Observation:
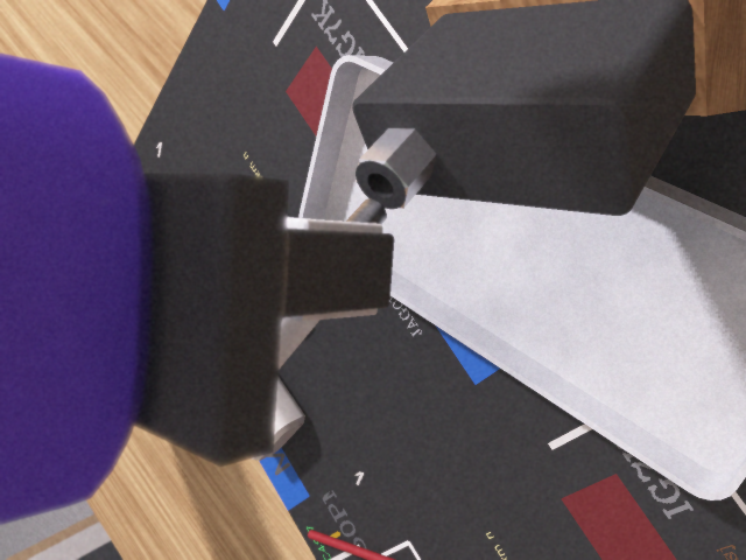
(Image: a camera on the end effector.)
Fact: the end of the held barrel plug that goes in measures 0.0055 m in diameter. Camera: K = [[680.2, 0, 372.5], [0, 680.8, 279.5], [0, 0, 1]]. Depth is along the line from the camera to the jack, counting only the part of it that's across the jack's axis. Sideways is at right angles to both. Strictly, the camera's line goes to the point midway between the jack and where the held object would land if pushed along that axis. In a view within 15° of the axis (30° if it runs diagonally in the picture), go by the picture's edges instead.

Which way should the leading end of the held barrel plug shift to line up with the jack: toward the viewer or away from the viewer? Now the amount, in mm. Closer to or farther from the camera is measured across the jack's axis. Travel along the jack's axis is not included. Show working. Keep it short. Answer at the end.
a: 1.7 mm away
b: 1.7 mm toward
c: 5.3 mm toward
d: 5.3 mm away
Leading end at (377,207), jack at (380,185)
Gap along the axis ≈ 3.2 mm
Pushed straight in, it lands at (386,197)
Its miss has a component of 5.3 px away from the viewer
Scale that way ≈ 3.13 px/mm
Offset = 5.3 / 3.13 = 1.7 mm
Answer: b

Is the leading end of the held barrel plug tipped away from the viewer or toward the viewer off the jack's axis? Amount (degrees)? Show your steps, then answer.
Leading end at (377,207)
10 mm back along its center line: (348,241)
If it were straight, that would be at (348,241)
The difference has a component of 0.0 px toward the viewer
At about 2.87 px/mm, that's 0.0 / 2.87 = 0.0 mm
Its back end leans asin(0.0 / 10) = 0° that way
Answer: 0°

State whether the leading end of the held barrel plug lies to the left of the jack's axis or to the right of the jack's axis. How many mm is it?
right, 2.4 mm

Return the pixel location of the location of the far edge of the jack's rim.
(374,192)

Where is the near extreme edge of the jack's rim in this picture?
(386,178)

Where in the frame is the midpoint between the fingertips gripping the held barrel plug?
(334,264)

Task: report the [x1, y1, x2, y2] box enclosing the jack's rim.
[367, 172, 393, 197]

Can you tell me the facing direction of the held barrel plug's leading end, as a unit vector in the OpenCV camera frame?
[0.54, -0.67, 0.51]

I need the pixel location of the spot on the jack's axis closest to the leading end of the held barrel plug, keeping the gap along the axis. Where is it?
(371,195)
